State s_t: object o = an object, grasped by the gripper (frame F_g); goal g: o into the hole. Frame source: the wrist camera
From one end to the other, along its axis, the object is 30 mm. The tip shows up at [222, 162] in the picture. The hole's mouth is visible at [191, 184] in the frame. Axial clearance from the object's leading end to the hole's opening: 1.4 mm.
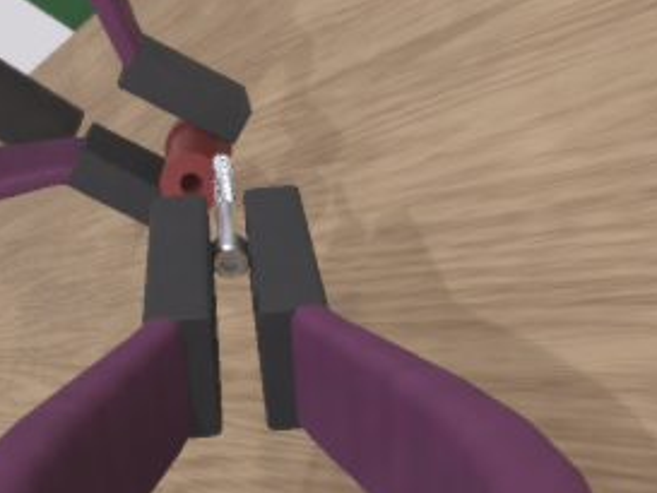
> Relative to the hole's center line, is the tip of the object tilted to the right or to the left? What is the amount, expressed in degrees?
6 degrees left

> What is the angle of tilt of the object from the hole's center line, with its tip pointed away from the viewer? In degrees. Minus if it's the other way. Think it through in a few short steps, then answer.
If it were straight, the object would be seen about 18° from end-on
It's seen about 30° from end-on
Its back end leans 30 - 18 = 12° away from the viewer, so its tip points toward the viewer
=> -12

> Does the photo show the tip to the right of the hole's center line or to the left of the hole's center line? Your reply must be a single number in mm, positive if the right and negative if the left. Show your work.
Tip at [222, 162], hole at [191, 184]
Gap along the axis ≈ 1.4 mm
Pushed straight in, it lands at [222, 160]
Its miss has a component of 27.2 px to the right
Scale that way ≈ 5.03 px/mm
Offset = 27.2 / 5.03 = 5.4 mm
=> 5.4

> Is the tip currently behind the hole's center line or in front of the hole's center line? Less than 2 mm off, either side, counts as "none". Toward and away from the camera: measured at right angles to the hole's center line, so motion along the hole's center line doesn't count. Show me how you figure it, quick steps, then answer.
Tip at [222, 162], hole at [191, 184]
Gap along the axis ≈ 1.4 mm
Pushed straight in, it lands at [222, 160]
Its miss has a component of 28.6 px toward the viewer
Scale that way ≈ 4.97 px/mm
Offset = 28.6 / 4.97 = 5.8 mm
=> In front
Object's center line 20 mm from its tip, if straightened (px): [218, 199]
